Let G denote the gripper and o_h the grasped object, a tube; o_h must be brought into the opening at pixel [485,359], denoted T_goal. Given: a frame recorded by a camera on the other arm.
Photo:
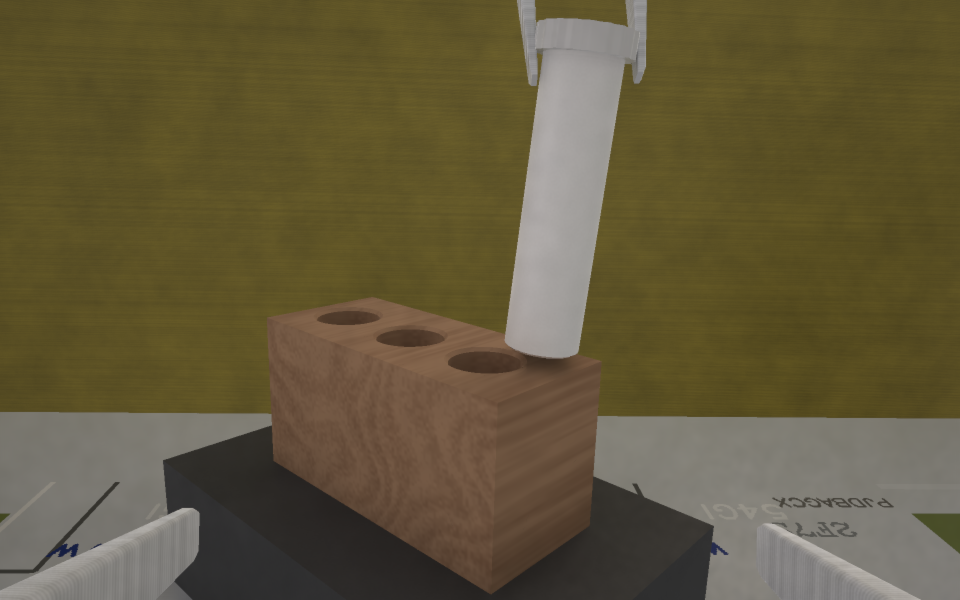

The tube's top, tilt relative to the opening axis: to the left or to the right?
right

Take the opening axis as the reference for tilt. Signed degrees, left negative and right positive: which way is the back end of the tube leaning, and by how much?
+5°

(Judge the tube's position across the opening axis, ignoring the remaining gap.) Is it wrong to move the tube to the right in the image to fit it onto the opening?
Yes

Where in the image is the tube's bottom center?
[541, 347]

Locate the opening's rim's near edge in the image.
[483, 372]

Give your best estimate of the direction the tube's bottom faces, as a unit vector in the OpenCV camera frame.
[-0.12, 0.96, 0.24]

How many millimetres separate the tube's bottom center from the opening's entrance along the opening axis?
5 mm

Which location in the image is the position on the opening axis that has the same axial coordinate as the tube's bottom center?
[485, 345]

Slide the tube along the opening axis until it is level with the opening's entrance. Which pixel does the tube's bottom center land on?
[540, 361]

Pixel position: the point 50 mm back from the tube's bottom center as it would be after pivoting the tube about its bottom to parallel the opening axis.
[547, 215]
